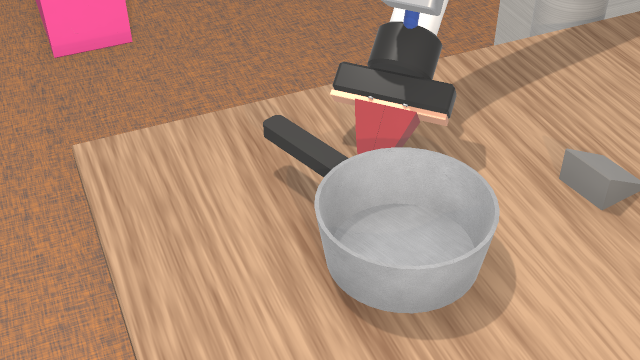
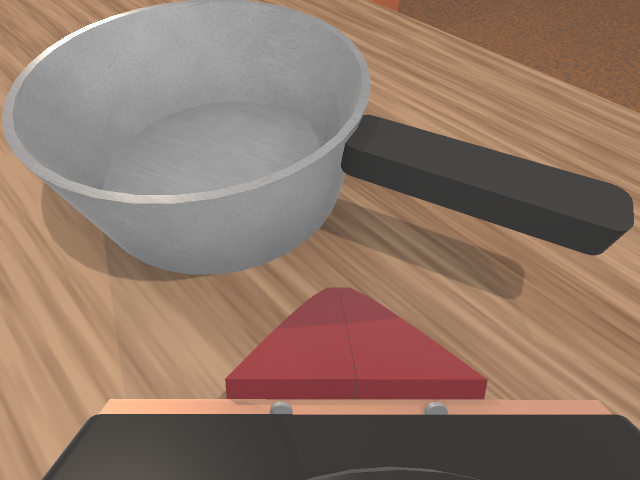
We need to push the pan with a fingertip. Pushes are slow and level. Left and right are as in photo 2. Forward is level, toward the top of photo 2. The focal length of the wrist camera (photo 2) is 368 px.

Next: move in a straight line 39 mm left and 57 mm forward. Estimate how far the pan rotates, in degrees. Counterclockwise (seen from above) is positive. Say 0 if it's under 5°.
0

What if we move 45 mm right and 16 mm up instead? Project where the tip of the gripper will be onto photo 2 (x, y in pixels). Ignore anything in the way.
(458, 280)

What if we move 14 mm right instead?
(371, 299)
